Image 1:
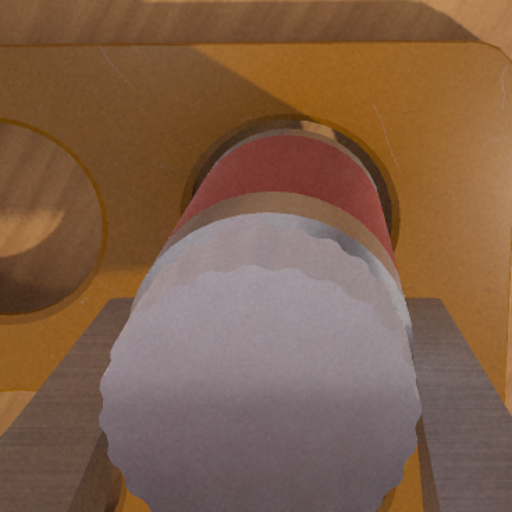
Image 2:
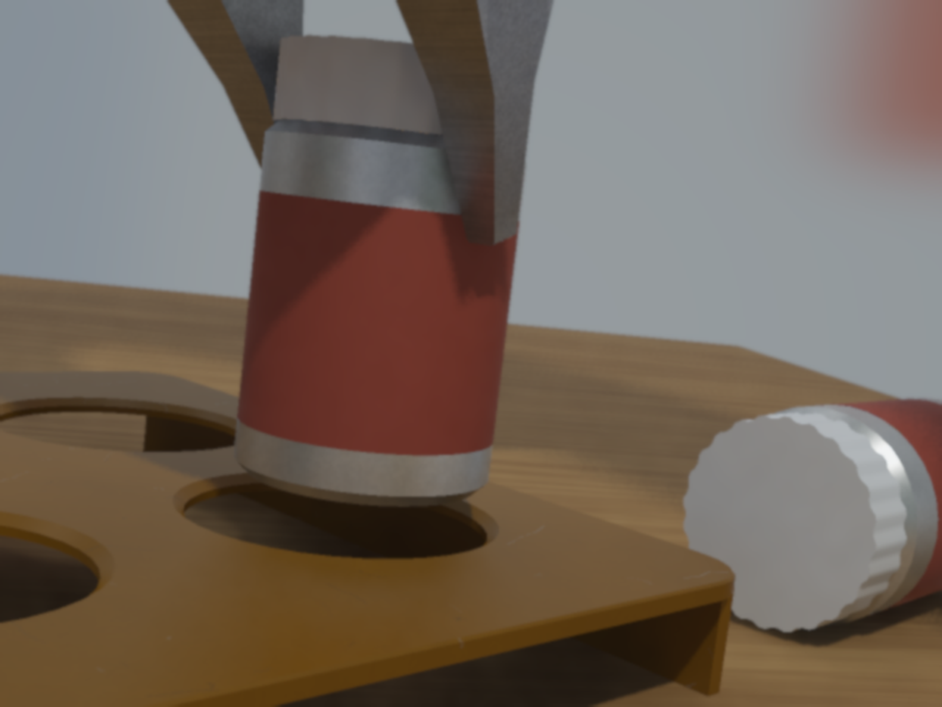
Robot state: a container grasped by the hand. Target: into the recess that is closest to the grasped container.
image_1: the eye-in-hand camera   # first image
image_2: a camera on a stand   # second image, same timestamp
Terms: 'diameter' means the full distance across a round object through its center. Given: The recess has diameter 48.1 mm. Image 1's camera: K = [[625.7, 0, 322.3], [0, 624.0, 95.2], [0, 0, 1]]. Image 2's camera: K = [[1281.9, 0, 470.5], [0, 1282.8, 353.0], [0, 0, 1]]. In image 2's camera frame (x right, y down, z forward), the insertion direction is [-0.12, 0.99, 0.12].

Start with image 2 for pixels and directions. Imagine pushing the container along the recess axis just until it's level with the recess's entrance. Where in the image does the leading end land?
(357, 508)
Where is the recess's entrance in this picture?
(338, 510)
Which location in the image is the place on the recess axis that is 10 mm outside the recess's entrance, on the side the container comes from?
(344, 448)
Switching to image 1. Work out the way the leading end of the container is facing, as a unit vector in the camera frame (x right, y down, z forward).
[0.00, -0.18, 0.98]
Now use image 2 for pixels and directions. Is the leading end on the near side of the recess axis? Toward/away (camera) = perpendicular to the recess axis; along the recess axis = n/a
No
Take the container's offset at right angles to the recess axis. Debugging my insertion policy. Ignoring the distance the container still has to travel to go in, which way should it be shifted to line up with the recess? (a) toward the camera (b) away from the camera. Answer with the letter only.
a
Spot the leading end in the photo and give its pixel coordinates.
(360, 476)
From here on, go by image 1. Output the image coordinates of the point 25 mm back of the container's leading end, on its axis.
(282, 263)
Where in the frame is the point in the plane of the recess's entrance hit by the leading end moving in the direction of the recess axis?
(290, 206)
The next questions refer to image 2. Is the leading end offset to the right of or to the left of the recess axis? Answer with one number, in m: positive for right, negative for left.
0.0030
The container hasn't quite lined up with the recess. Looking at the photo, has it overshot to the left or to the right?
It has overshot to the right.
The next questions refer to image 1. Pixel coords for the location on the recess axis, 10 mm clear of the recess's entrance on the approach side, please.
(287, 238)
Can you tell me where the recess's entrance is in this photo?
(290, 221)
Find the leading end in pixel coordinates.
(289, 214)
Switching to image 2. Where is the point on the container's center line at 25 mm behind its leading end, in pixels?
(377, 321)
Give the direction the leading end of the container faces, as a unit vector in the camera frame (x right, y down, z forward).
[-0.12, 0.99, 0.12]
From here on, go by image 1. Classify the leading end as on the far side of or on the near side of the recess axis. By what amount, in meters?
0.0037 m to the near side
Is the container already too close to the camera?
Yes
